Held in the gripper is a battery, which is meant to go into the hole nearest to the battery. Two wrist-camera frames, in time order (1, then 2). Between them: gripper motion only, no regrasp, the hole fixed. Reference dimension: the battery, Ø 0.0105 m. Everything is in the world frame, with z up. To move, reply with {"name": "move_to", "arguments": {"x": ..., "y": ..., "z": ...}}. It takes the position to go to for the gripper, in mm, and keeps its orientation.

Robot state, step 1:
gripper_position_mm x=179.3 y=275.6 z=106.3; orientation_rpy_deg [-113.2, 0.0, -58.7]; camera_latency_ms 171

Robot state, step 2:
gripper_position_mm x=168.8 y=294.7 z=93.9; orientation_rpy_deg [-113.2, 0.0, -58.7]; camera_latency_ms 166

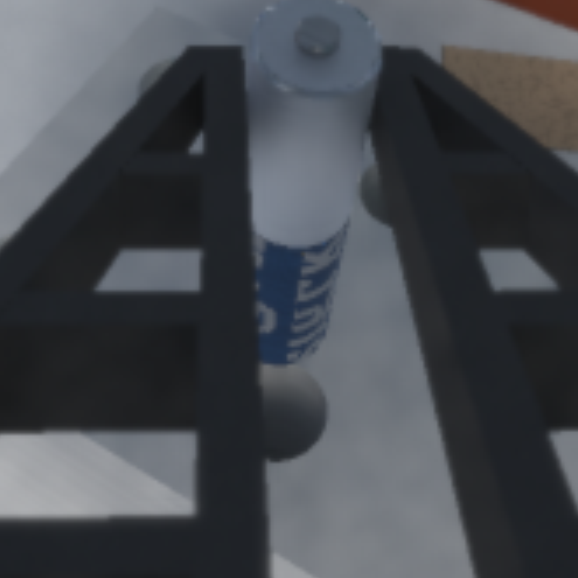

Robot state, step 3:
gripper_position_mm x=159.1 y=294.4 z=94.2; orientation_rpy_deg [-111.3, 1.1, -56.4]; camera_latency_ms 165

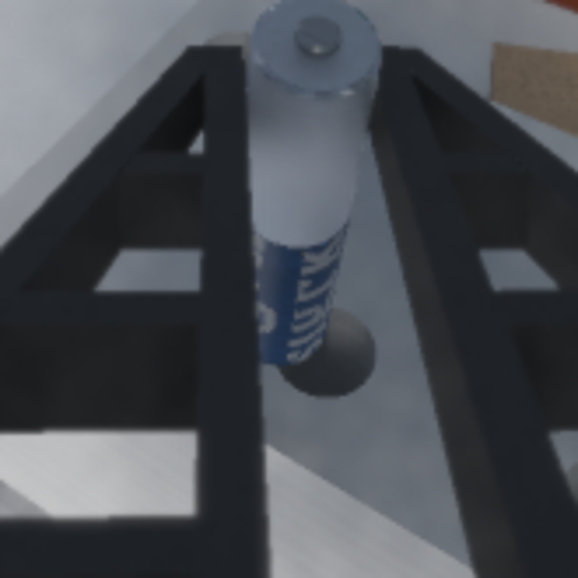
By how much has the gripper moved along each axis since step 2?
x=-9.7 y=-0.3 z=0.3
